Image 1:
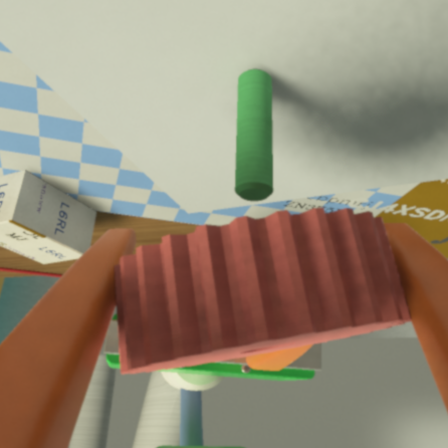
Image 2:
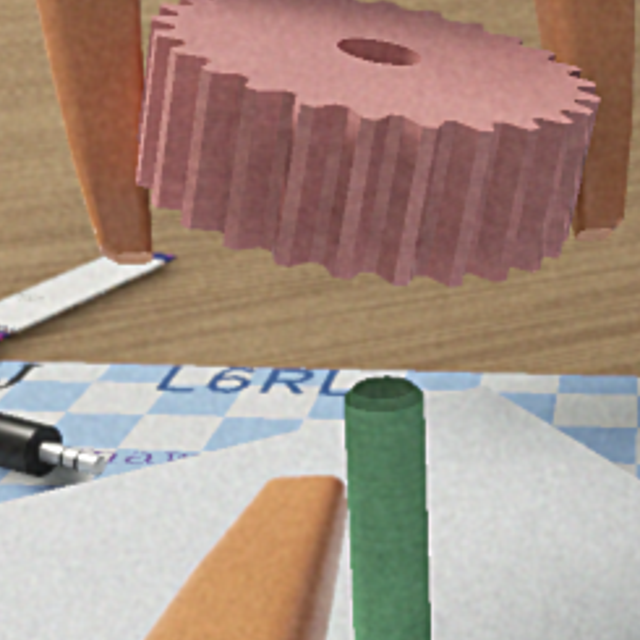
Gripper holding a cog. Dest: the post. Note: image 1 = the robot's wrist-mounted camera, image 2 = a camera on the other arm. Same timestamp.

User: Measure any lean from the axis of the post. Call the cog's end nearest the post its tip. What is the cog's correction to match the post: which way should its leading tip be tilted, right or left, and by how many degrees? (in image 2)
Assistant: Right, 11 degrees

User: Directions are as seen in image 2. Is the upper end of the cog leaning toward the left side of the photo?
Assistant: No

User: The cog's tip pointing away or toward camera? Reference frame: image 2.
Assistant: away

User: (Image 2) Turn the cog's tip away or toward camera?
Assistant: toward

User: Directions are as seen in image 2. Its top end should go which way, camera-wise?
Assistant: Away from the camera.

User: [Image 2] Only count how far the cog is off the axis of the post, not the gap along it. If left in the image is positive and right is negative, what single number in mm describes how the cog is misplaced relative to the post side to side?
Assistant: +3 mm

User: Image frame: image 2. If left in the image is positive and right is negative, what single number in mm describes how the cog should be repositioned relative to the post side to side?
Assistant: -3 mm

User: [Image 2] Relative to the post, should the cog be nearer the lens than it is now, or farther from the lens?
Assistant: Nearer

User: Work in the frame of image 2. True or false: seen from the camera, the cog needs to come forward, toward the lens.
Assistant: True
